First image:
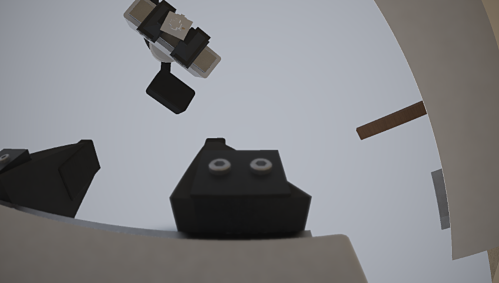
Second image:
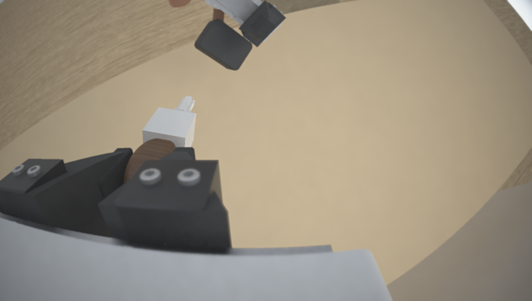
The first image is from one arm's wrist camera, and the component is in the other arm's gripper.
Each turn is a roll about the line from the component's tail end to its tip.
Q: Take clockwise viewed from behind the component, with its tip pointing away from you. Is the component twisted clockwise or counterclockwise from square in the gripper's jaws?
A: clockwise
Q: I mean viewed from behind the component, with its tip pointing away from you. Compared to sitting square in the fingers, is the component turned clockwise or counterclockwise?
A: clockwise
